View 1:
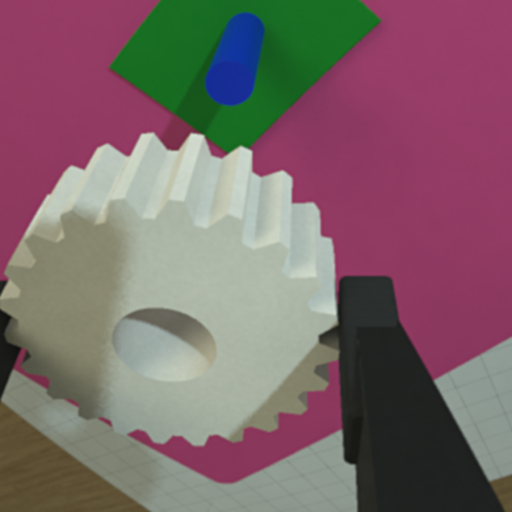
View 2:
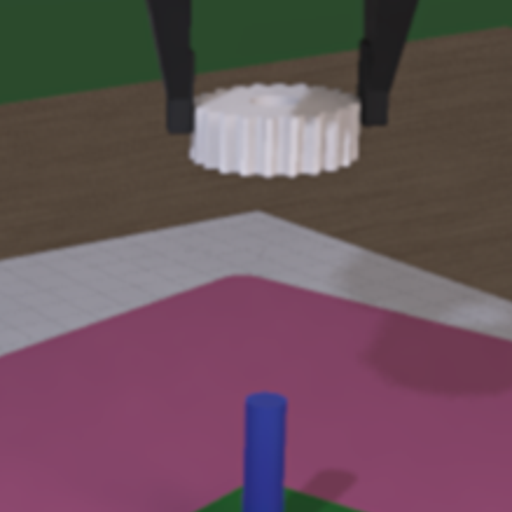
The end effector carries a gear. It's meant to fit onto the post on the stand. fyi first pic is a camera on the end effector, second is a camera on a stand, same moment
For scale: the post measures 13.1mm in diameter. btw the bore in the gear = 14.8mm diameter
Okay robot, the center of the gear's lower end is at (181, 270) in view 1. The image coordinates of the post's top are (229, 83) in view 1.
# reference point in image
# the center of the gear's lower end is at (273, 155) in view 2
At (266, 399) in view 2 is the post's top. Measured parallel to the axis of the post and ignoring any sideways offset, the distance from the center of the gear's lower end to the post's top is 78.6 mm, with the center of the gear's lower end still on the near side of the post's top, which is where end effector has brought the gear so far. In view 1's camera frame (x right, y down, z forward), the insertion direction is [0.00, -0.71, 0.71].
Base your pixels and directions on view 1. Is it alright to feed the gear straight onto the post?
Yes. It's lined up and straight, so push it straight on.
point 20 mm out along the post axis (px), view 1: (220, 114)
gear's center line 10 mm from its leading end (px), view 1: (171, 313)
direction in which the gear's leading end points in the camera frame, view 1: [0.00, -0.70, 0.71]
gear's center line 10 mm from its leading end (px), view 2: (274, 122)
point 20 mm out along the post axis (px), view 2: (267, 340)
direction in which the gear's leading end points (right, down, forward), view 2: [0.06, 0.93, 0.36]
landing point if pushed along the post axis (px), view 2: (265, 399)
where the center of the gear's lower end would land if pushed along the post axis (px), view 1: (229, 83)
